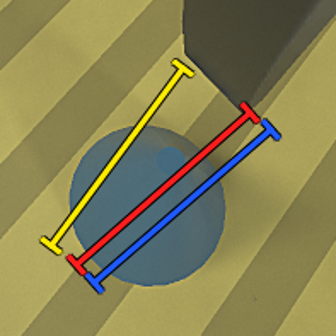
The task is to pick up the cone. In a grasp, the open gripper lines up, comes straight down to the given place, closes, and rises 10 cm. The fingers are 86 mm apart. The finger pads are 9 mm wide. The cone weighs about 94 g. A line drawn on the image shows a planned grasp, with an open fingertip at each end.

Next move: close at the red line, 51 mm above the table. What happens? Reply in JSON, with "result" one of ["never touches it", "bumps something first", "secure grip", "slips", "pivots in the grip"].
{"result": "secure grip"}
